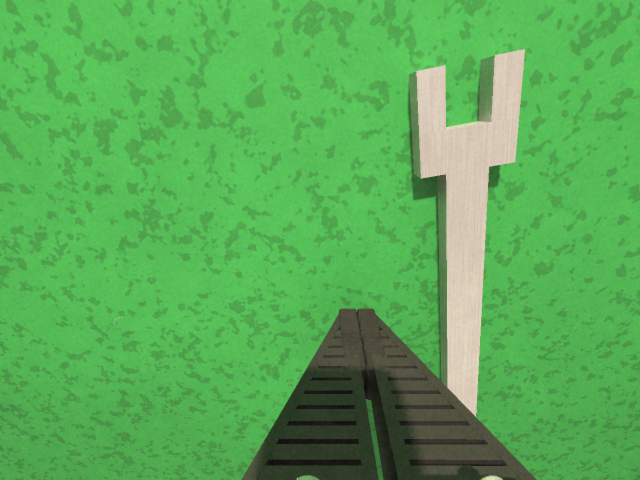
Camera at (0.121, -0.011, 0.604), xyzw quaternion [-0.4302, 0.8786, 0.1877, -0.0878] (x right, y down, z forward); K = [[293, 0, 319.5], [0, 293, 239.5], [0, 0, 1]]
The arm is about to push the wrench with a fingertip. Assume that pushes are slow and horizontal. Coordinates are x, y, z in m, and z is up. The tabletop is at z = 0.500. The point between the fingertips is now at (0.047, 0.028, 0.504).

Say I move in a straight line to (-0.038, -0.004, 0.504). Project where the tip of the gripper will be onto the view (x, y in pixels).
(508, 400)

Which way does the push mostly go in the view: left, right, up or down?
right

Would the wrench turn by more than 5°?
Yes.

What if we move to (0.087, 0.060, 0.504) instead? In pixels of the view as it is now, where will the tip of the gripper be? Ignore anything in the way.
(237, 297)

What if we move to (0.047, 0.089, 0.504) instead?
(251, 383)
